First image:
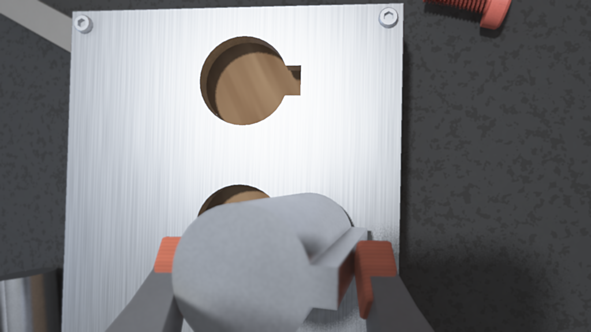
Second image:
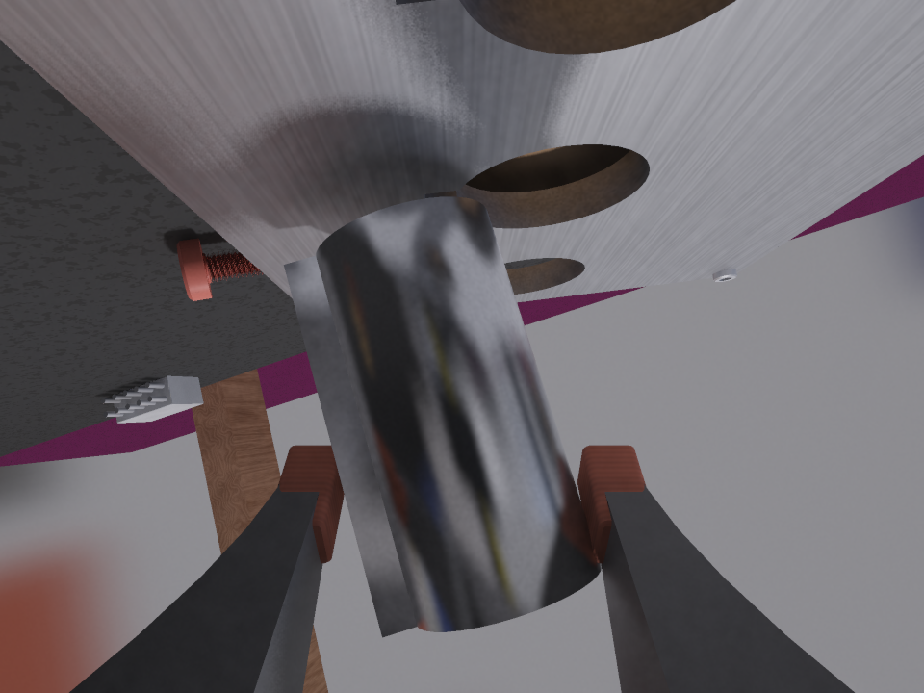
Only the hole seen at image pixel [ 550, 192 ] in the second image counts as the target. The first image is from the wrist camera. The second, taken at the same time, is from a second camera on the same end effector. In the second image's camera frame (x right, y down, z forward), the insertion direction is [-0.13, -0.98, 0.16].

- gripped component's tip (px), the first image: (309, 235)
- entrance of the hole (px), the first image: (239, 229)
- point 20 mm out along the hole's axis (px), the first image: (222, 239)
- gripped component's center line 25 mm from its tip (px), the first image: (287, 248)
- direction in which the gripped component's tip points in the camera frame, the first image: [0.27, 0.03, 0.96]
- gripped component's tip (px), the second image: (403, 239)
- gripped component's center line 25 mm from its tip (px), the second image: (446, 383)
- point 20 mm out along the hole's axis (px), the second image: (568, 308)
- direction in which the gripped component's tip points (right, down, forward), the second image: [-0.29, -0.95, 0.15]
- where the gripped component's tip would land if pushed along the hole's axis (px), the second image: (399, 210)
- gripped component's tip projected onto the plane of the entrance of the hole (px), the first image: (310, 233)

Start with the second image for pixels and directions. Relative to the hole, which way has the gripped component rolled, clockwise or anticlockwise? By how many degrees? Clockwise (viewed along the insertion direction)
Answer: 0°

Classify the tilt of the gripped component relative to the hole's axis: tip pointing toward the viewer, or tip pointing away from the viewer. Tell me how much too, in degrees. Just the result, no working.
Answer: 1° toward

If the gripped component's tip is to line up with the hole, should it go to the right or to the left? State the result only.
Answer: right

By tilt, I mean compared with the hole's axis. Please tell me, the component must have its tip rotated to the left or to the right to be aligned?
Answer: To the right.

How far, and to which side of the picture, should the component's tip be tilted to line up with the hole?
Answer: 9° to the right

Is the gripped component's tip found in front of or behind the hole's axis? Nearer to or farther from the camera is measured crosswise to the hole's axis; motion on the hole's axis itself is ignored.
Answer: in front

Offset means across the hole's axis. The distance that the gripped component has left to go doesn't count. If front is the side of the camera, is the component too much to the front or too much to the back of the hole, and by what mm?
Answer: Too much to the front, 2 mm.

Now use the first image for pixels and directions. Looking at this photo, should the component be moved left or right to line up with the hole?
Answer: It should be moved left.
